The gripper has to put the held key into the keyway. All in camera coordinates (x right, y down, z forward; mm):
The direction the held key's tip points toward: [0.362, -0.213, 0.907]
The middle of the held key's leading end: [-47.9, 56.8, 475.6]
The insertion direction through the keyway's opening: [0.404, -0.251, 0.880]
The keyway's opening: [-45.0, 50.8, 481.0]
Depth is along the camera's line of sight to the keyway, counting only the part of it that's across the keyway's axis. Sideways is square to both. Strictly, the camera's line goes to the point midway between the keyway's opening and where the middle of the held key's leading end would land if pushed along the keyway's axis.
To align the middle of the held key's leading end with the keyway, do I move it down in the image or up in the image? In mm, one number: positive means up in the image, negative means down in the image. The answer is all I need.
3
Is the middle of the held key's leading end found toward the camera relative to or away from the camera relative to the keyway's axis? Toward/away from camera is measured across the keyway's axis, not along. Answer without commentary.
Away
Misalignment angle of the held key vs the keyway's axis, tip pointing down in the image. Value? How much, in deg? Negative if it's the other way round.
0
